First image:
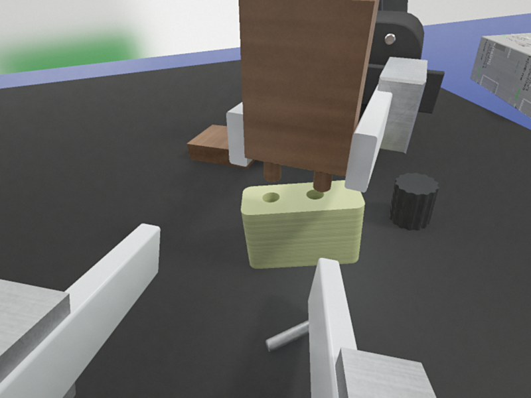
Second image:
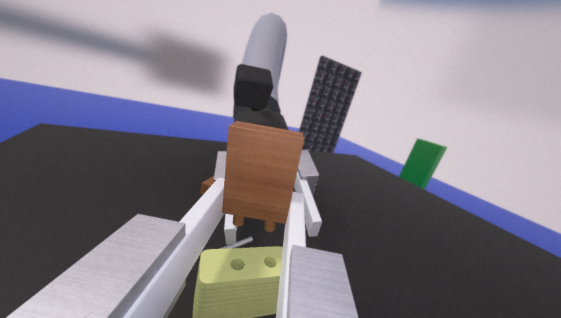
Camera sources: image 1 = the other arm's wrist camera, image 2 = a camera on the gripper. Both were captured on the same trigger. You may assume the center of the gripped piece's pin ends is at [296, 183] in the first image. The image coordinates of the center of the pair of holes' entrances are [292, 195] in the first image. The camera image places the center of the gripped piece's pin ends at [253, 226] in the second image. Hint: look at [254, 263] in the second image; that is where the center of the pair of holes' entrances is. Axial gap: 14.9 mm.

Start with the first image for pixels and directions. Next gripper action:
Swing the gripped piece's rear end 5.0° to the left, pivoting on its tip. Turn it 20.6° anticlockwise, as seen from its rear end. Shift the gripped piece 1.6 mm to the left and 13.1 mm away from the viewer. Then guide it straight in.
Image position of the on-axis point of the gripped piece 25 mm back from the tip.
[300, 119]
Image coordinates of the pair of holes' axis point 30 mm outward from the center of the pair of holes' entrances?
[290, 131]
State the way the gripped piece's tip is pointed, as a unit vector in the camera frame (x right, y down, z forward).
[-0.01, 0.82, 0.58]
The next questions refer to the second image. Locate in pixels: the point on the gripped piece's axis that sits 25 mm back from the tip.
[259, 189]
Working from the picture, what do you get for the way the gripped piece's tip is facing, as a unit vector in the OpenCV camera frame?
[-0.17, 0.92, 0.35]
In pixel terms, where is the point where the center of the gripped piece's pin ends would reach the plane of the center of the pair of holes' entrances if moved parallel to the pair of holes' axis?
[248, 245]
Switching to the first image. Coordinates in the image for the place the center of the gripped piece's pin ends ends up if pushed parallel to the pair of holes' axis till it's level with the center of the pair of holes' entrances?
[297, 214]
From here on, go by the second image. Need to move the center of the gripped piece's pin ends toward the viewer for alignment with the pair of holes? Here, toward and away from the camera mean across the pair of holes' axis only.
yes
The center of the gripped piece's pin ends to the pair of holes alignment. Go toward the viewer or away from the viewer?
toward
